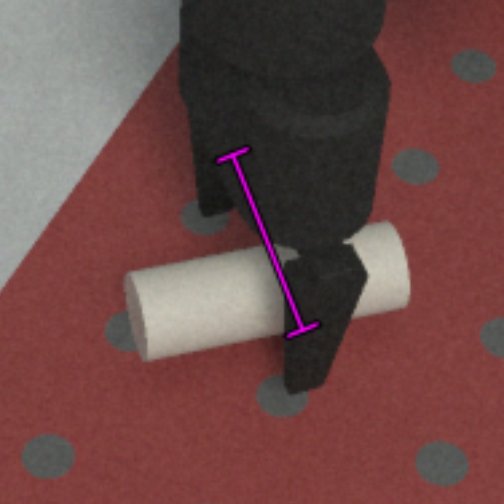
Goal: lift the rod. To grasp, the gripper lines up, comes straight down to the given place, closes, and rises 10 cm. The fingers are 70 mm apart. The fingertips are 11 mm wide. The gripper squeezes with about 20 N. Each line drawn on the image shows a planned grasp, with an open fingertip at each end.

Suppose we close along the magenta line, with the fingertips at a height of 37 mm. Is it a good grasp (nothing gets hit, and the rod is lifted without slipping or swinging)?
No
